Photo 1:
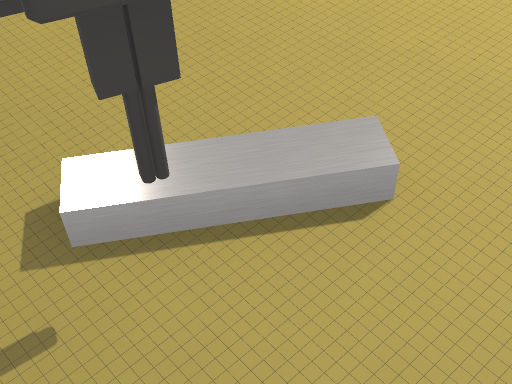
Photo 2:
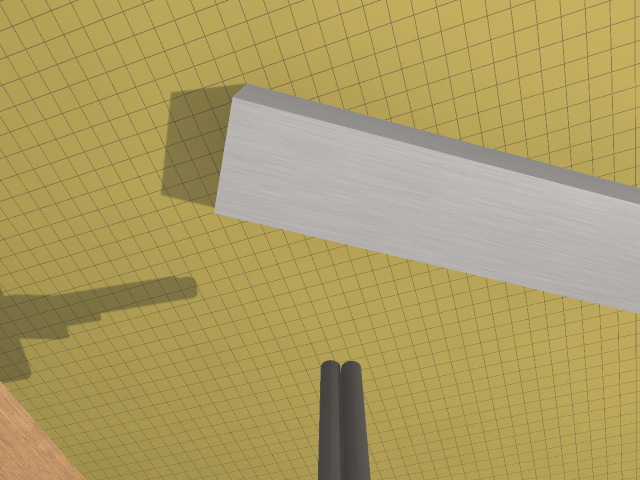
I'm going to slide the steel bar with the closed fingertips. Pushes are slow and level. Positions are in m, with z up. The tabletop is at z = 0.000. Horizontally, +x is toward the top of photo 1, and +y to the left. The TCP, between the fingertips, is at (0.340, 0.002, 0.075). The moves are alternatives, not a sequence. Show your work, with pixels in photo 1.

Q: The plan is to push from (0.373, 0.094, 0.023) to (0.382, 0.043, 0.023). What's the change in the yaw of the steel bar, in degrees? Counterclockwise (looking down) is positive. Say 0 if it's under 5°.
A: Center of mass: (230, 179)
Path: (15, 199) to (104, 186)
Looking along the push, its line passes 0.001 m left of the center of mass.
That leaves almost no lever to turn it.
Answer: 0

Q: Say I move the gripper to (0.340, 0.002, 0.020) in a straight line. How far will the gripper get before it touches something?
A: Path of the gripper's tip: (154, 173) to (168, 243)
Height above the table: 0.075 m to 0.020 m
Nothing is in the way.
Answer: All the way

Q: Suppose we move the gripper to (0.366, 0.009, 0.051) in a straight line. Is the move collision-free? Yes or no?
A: Path of the gripper's tip: (154, 173) to (152, 170)
Height above the table: 0.075 m to 0.051 m
Nothing is in the way.
Answer: Yes

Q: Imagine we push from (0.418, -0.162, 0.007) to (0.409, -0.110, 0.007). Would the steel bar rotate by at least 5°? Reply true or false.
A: Center of mass: (230, 179)
Path: (436, 157) to (357, 169)
The line of the push goes through the center of mass.
That leaves almost no lever to turn it.
Answer: false
